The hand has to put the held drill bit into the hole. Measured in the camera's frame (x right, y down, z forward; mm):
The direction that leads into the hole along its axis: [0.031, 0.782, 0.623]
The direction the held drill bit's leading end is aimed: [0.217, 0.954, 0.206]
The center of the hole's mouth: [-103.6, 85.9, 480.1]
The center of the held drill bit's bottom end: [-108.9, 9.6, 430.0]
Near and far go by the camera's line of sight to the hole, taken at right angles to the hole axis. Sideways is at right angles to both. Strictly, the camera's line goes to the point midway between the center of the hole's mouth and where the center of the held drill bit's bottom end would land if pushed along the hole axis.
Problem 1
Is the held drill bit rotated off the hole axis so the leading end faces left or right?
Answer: right
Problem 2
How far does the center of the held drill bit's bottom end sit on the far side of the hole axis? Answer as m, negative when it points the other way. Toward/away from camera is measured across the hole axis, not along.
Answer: 0.0087
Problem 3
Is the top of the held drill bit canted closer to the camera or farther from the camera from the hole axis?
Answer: farther
